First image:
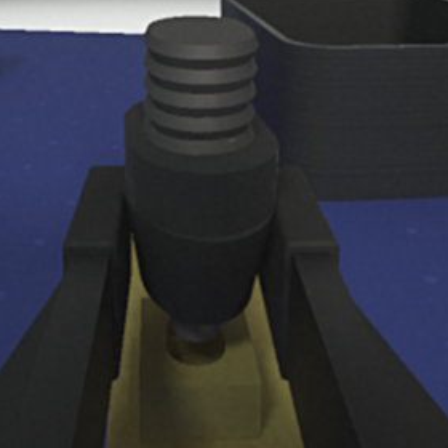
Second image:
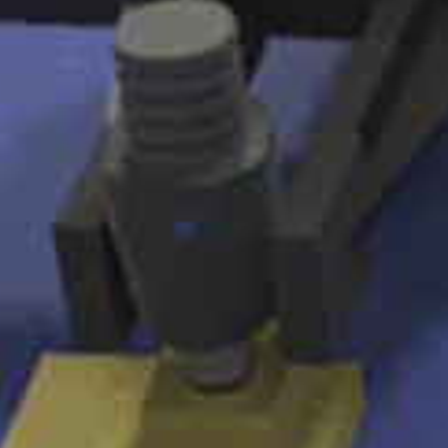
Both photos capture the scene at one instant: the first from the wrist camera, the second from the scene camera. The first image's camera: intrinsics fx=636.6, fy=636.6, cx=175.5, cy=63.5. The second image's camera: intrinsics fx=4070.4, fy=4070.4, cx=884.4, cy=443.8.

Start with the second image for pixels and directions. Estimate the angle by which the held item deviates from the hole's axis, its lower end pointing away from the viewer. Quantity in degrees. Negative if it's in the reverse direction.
-4.7
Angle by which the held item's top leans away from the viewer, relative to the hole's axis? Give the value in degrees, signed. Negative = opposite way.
+4.7
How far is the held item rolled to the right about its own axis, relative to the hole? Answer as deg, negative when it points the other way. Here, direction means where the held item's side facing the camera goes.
+9.7
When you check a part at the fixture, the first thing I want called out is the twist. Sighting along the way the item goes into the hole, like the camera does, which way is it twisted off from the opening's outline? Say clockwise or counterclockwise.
counterclockwise
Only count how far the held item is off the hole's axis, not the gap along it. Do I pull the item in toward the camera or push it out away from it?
Push it out away from the camera, 2.4 mm.
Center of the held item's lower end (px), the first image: (193, 315)
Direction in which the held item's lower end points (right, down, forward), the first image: [-0.01, 0.95, 0.31]
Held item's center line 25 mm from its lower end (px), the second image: (196, 199)
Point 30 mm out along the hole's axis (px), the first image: (196, 167)
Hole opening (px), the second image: (223, 364)
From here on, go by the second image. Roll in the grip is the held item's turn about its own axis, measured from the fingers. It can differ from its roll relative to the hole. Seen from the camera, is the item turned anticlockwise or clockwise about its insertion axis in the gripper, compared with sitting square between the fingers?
Anticlockwise
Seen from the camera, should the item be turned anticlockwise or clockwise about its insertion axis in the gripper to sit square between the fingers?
Clockwise
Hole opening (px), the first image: (195, 336)
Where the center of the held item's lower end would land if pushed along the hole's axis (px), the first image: (193, 327)
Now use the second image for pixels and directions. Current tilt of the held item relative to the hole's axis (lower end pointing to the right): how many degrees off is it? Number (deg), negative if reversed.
-1.2
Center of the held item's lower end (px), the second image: (218, 361)
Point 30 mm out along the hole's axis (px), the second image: (194, 179)
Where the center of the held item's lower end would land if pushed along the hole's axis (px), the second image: (220, 374)
